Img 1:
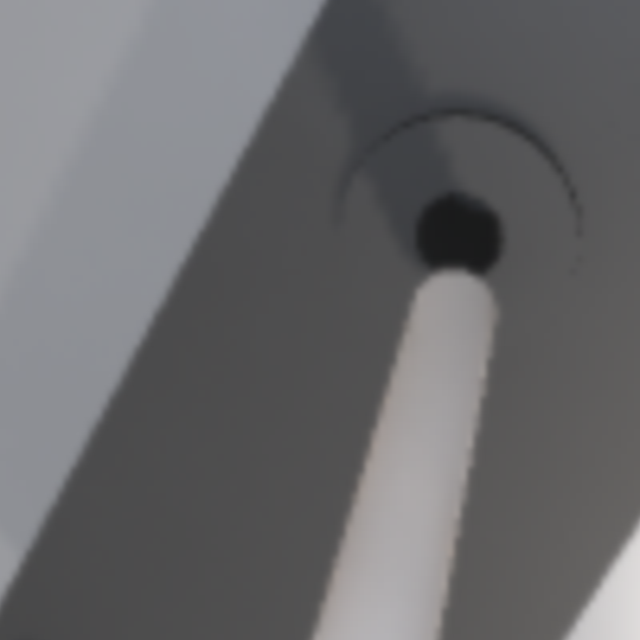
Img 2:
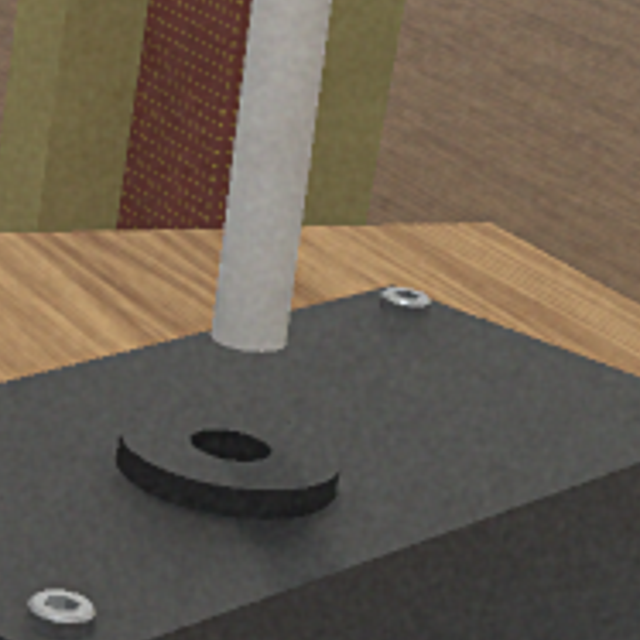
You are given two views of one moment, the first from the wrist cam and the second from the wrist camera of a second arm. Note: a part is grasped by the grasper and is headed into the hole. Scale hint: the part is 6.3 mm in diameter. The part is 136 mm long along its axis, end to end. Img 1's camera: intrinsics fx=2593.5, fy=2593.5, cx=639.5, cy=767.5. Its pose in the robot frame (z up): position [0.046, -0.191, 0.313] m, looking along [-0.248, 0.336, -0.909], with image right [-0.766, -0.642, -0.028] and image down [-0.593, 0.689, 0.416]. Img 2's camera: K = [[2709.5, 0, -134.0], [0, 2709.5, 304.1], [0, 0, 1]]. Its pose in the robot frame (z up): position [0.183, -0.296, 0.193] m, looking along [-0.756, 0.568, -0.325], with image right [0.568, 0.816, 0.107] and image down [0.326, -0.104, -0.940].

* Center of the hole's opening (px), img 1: (459, 237)
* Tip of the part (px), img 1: (454, 312)
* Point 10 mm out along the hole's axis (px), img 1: (447, 268)
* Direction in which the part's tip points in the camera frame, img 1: [0.00, -0.42, 0.91]
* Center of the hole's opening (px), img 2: (230, 445)
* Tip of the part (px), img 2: (248, 338)
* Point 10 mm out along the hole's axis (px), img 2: (248, 334)
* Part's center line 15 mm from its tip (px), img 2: (270, 168)
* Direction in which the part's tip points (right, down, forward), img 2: [-0.08, 0.95, 0.32]
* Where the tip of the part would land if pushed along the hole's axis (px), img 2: (233, 429)
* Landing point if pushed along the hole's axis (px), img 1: (464, 285)
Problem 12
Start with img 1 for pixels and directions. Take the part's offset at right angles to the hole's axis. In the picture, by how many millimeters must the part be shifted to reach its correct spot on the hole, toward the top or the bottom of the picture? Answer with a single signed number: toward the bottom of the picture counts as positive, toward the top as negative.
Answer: -3.8 mm
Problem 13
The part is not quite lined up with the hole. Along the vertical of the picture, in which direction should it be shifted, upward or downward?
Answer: Upward
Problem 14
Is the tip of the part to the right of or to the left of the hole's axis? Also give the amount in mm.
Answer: 0.3 mm right
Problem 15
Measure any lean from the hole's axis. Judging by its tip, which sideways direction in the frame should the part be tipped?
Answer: Right
